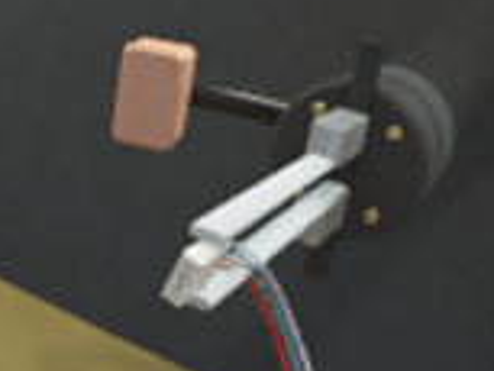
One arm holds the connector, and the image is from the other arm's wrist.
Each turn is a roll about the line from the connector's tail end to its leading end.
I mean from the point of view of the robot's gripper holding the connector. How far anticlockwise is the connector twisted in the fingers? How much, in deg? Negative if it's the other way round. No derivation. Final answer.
17
